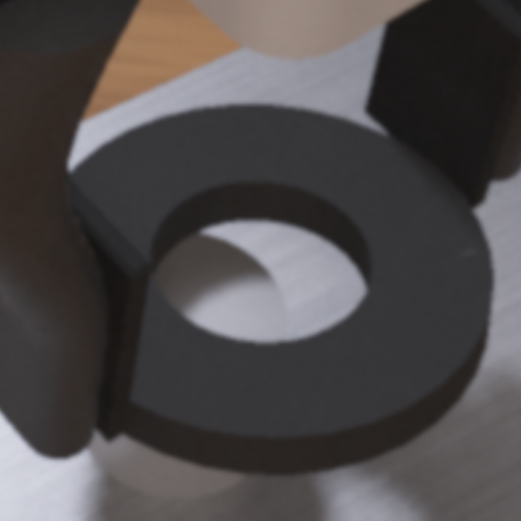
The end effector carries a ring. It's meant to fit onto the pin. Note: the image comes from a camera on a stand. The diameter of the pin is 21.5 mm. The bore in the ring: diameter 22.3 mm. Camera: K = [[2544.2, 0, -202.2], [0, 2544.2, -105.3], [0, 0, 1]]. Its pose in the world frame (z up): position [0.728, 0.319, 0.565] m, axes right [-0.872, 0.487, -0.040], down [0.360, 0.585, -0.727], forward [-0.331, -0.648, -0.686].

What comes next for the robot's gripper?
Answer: Tilt the ring's top 4° right and 5° toward the camera, pivoting on its leading end. Move the ring 7 mm left and 1 mm away from the camera. Then slide it straight on.
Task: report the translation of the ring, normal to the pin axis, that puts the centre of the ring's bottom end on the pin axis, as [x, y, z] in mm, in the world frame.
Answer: [5.1, -5.5, 0.0]
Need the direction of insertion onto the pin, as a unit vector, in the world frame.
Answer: [0.00, 0.00, -1.00]
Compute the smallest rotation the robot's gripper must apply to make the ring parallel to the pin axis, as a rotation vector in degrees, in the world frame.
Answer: [-6, 0, 0]
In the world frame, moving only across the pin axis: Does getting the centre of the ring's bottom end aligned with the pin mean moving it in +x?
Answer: yes
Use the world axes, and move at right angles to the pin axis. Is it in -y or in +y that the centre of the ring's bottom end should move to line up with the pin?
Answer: -y
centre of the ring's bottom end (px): (258, 298)
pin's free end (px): (184, 309)
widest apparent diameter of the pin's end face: 205 px
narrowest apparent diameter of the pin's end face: 161 px
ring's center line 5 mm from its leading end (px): (259, 265)
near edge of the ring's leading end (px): (238, 475)
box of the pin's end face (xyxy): [82, 230, 286, 393]
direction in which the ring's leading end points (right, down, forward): [0.09, 0.78, 0.61]
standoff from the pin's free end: 4 mm
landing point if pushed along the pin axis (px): (255, 325)
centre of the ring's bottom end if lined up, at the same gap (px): (186, 283)
